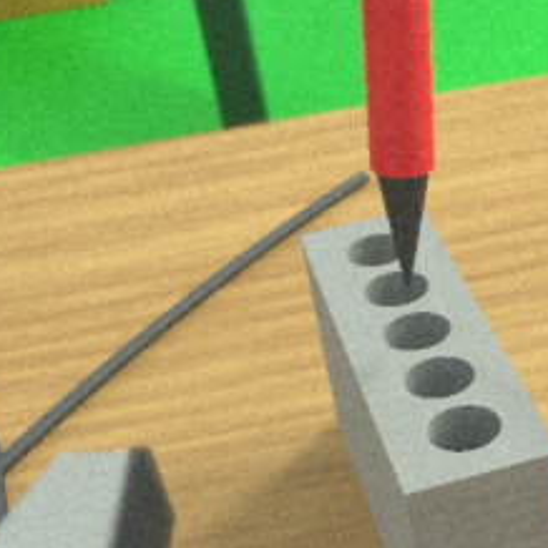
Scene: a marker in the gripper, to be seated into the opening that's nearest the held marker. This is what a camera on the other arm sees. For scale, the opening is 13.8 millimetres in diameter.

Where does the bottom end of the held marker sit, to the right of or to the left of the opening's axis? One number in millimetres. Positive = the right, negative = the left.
0
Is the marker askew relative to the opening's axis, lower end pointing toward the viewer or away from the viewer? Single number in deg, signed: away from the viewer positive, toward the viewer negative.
-4
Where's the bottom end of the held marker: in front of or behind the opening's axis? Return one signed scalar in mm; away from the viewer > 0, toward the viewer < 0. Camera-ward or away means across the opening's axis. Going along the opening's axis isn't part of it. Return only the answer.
1
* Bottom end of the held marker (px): [407, 284]
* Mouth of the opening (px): [416, 330]
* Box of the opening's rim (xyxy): [382, 311, 450, 350]
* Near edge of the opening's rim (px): [419, 350]
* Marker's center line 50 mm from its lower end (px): [396, 36]
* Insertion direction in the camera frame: [0.08, 0.82, 0.57]
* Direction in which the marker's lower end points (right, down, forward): [-0.01, 0.87, 0.50]
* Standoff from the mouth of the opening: 11 mm
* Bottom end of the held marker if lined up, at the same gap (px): [409, 286]
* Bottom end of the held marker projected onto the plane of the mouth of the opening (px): [415, 328]
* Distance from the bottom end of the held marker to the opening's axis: 1 mm
